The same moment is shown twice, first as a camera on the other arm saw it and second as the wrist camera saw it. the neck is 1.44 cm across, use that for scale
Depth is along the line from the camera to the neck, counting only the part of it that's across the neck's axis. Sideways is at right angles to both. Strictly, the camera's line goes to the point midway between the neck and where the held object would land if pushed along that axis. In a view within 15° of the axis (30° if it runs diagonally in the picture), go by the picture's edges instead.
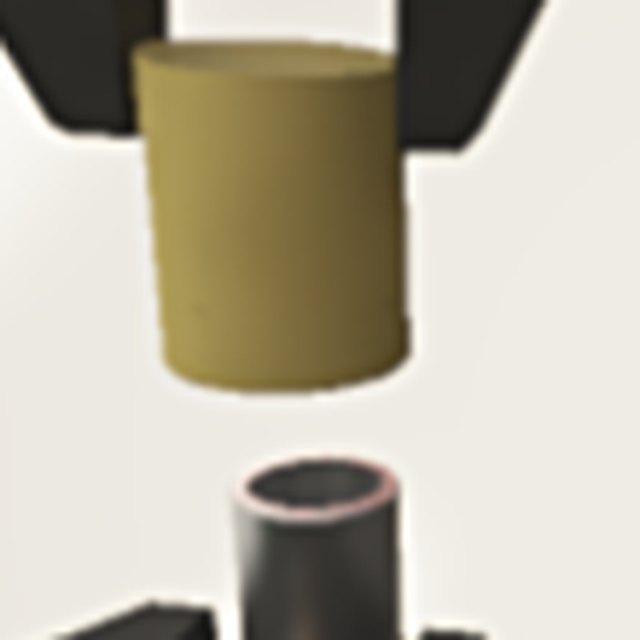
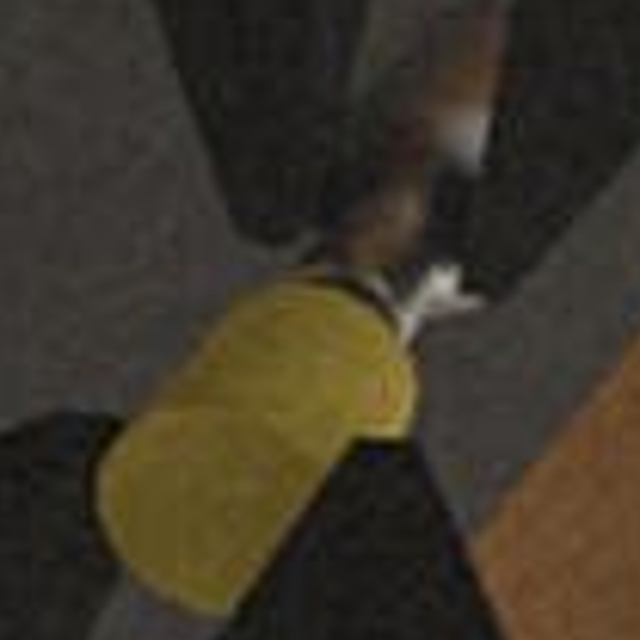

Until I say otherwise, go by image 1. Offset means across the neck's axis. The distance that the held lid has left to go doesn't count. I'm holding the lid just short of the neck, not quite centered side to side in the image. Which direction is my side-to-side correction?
Rightward.
